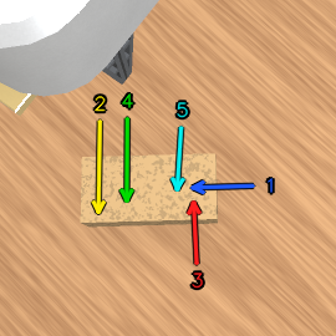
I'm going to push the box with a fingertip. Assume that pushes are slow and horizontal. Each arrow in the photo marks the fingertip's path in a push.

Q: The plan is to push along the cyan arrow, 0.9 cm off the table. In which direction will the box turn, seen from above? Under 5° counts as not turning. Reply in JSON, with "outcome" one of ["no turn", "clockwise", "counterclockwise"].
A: {"outcome": "clockwise"}
